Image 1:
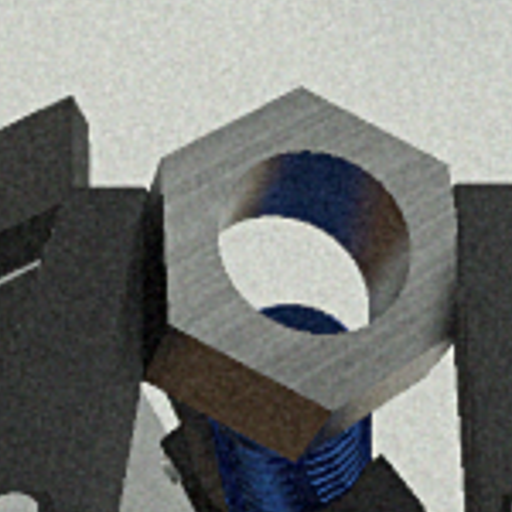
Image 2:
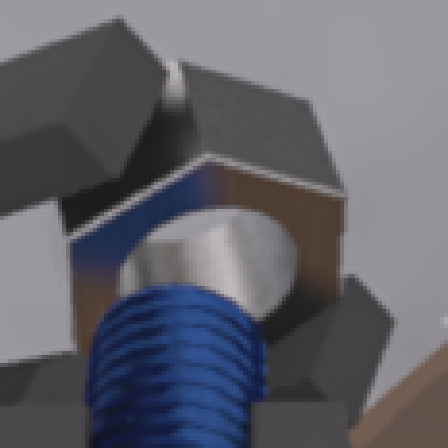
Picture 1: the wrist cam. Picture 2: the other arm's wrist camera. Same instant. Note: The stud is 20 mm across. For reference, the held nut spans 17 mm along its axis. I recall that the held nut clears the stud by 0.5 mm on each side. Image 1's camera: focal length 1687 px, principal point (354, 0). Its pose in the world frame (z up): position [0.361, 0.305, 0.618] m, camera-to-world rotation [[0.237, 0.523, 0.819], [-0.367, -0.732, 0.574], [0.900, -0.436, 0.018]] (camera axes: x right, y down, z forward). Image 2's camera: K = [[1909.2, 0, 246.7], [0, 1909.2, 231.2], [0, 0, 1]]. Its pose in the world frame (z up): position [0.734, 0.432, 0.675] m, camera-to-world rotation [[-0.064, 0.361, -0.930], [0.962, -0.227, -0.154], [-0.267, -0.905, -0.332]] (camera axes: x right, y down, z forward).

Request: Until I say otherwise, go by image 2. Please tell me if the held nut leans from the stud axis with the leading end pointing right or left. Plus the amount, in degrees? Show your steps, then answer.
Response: Leading end at (208, 276)
10 mm back along its center line: (190, 217)
If it were straight, that would be at (210, 227)
The difference has a component of 20.1 px left
At about 8.46 px/mm, that's 20.1 / 8.46 = 2.4 mm
Its back end leans asin(2.4 / 10) = 14° that way, so its leading end points right
Answer: Right, 14°
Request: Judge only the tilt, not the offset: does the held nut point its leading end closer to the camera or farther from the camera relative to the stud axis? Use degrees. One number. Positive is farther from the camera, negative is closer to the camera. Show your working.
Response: Leading end at (208, 276)
10 mm back along its center line: (190, 217)
If it were straight, that would be at (210, 227)
The difference has a component of 11.0 px closer to the camera
At about 6.99 px/mm, that's 11.0 / 6.99 = 1.6 mm
Its back end leans asin(1.6 / 10) = 9° that way, so its leading end points farther from the camera
Answer: 9
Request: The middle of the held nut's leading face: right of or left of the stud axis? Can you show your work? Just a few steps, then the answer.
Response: Leading end at (208, 276), stud at (177, 350)
Gap along the axis ≈ 10.9 mm
Pushed straight on, it lands at (207, 334)
Its miss has a component of 29.0 px right
Scale that way ≈ 9.11 px/mm
Offset = 29.0 / 9.11 = 3.2 mm
Answer: Right
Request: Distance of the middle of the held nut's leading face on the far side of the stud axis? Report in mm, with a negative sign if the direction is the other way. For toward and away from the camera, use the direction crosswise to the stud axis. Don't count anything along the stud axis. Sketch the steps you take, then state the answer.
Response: Image 2: leading end at (208, 276), stud at (177, 350)
Image 1: leading end at (280, 301), stud at (286, 375)
Let g be the gap along the axis, d the offset away from image 2's camera, and s the offset to the right in image 2
s ≈ 3.2 mm
In image 2 it looks 8.5 mm out along the axis: 0.62 g - 0.79 d + 0.01 s = 8.5
In image 1 it looks 0.2 mm across the axis (right is positive): -0.84 d - 0.54 s = 0.2
Solving: g = 10.7 mm, d = -2.3 mm
Answer: -2.3
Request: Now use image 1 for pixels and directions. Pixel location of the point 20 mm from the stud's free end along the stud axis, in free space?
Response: (277, 294)
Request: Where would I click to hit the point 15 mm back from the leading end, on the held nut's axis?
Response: (311, 247)
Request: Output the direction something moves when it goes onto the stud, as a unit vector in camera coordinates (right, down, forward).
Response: [0.02, 0.61, 0.79]
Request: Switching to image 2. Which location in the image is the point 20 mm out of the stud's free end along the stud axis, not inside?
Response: (182, 246)
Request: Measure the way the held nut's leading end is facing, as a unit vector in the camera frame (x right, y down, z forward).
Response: [0.23, 0.68, -0.70]
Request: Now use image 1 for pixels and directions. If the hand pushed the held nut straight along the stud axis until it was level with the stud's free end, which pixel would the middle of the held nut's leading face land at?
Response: (284, 344)
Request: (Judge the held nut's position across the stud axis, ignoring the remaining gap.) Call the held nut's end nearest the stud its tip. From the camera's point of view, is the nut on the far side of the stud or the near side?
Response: The far side
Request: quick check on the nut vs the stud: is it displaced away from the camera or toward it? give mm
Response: away from the camera, 3.9 mm
